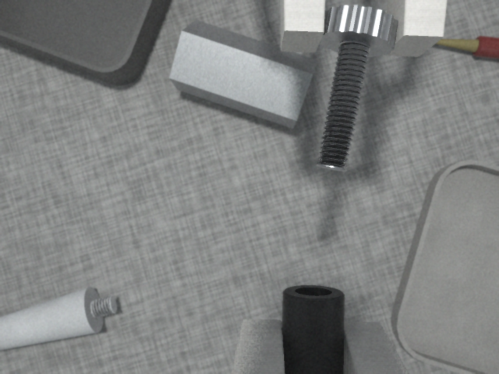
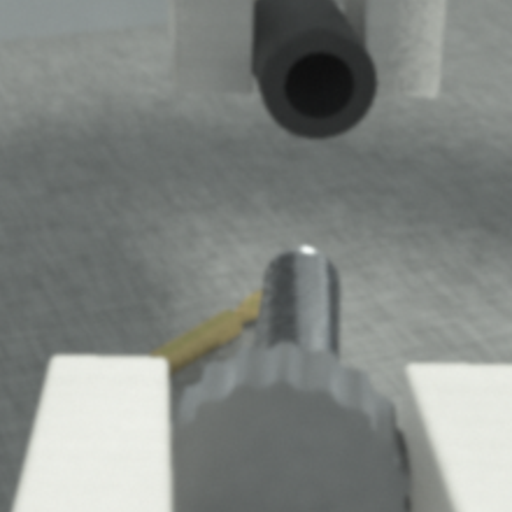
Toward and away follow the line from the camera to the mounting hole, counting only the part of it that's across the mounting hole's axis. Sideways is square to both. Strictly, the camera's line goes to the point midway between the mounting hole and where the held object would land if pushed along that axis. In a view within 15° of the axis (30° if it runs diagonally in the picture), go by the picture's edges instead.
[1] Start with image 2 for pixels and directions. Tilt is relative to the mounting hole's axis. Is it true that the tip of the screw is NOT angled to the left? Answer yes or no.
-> yes

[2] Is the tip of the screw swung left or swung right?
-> It's swung right.

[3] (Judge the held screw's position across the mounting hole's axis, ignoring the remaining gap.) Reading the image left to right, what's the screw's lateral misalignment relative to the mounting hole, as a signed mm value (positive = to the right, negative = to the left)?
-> -9.6 mm

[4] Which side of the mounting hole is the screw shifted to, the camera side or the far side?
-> The far side, 9.0 mm.

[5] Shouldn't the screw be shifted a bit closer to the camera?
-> Yes

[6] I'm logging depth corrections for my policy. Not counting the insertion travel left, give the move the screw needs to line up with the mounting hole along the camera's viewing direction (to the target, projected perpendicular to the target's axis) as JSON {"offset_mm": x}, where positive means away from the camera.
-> {"offset_mm": -9.0}
